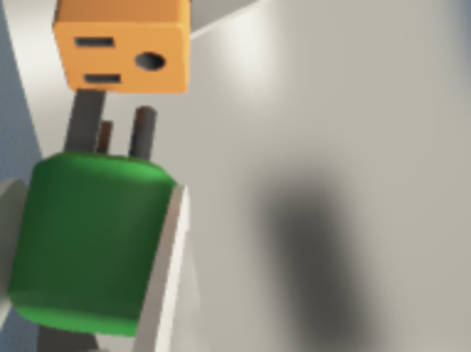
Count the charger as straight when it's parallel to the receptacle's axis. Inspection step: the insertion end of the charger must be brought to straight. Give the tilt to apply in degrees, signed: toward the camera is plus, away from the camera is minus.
-3°

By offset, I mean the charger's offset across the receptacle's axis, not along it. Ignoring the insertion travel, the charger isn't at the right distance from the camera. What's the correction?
Bring it closer to the camera.

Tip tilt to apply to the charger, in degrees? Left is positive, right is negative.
+4°

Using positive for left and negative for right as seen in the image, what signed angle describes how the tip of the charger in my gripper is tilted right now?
-4°
